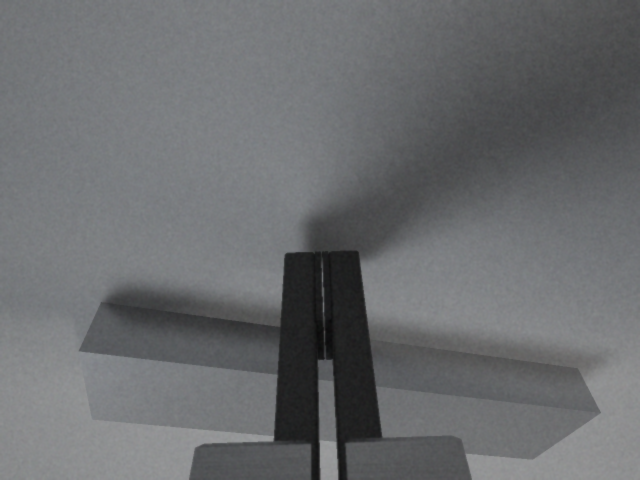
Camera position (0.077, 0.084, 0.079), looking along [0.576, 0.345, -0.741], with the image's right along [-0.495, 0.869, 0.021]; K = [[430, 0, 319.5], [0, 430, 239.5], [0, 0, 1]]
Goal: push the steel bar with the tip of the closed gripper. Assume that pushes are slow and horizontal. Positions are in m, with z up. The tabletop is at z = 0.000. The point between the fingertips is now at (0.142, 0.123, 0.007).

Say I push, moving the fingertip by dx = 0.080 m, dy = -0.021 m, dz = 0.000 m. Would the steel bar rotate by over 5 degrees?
Yes.
